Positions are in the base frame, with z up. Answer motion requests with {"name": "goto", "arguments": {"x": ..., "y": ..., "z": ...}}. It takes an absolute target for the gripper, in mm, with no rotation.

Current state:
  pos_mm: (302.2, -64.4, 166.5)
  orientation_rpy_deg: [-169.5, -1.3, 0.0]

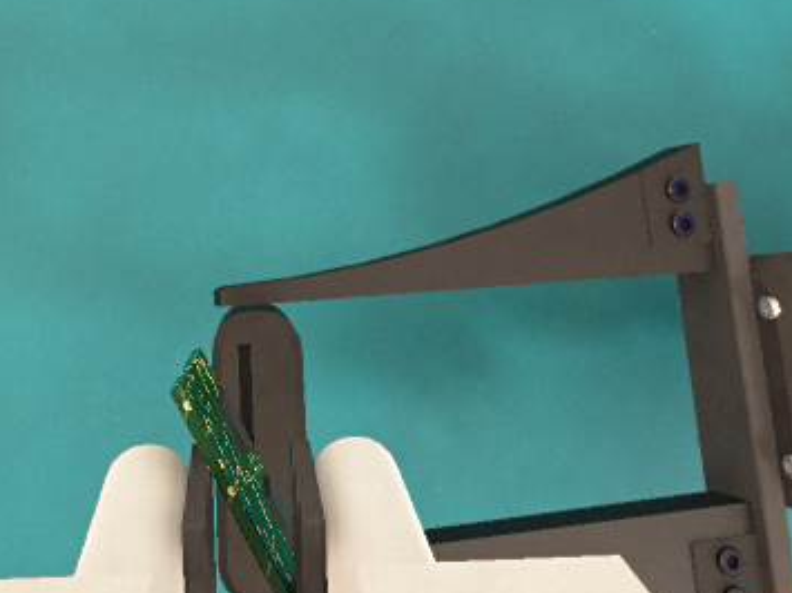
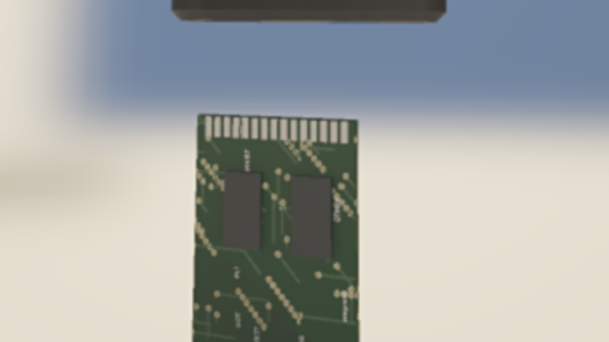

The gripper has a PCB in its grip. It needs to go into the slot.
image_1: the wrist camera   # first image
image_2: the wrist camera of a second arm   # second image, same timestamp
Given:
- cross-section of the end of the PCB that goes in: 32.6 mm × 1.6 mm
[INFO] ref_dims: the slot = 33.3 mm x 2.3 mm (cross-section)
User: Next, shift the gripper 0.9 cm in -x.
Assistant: {"name": "goto", "arguments": {"x": 293.2, "y": -64.4, "z": 166.5}}
